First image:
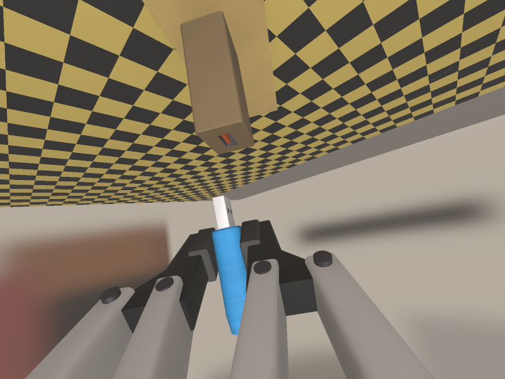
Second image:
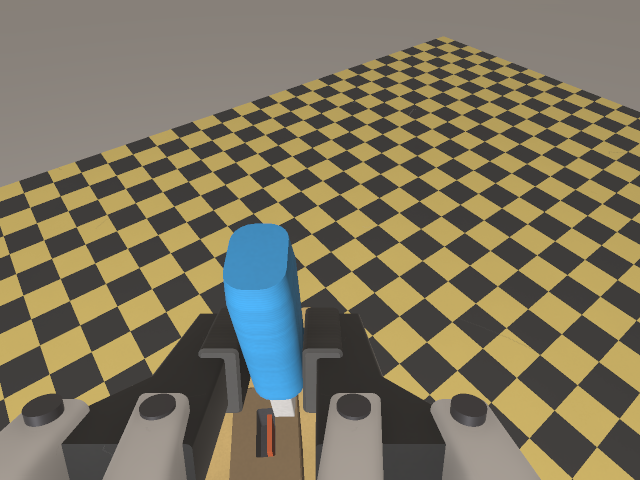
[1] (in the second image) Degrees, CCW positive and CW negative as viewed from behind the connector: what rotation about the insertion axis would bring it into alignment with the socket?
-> 5.0°
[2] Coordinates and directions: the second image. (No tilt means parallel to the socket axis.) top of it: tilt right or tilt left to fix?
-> right
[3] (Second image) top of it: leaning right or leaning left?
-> left
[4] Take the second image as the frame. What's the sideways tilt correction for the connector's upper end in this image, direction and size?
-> Right, 2.1°
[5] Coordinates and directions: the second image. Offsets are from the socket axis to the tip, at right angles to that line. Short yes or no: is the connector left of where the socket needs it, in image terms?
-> No
